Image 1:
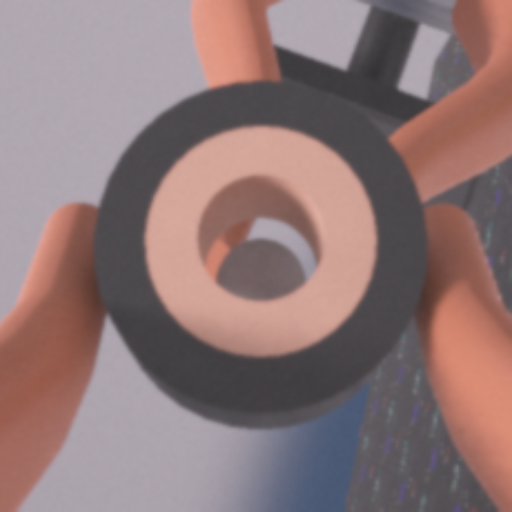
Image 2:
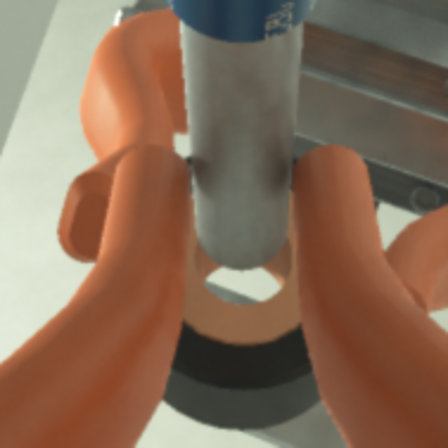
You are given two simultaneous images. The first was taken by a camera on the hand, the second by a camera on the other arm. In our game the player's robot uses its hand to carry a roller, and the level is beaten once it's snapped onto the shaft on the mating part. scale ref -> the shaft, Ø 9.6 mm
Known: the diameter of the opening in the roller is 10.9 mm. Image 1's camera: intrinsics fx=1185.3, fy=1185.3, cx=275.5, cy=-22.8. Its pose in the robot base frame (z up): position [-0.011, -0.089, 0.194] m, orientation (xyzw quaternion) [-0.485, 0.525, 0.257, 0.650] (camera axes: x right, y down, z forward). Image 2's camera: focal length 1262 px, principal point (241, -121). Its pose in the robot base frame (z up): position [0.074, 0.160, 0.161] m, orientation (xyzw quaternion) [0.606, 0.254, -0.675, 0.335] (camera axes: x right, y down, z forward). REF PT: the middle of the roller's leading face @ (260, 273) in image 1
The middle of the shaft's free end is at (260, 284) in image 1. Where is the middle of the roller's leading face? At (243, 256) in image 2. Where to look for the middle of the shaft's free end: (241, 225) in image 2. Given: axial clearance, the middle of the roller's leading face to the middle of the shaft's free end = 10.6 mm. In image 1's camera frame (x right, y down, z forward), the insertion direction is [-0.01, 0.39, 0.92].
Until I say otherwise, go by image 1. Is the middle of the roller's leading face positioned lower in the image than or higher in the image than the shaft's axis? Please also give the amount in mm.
lower, 1 mm

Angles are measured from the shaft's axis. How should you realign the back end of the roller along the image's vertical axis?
Tilt it down

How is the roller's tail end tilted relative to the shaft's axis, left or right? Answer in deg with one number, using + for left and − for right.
0.0
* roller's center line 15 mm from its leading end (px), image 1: (261, 237)
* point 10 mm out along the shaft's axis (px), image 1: (260, 269)
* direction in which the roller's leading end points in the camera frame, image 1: [-0.01, 0.44, 0.90]
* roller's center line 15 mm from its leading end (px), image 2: (241, 306)
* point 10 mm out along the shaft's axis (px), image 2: (241, 259)
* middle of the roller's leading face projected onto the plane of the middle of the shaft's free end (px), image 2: (243, 220)
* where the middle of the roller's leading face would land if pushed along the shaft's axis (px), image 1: (260, 289)

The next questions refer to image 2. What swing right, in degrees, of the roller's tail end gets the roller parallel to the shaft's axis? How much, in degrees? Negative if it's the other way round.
1.1
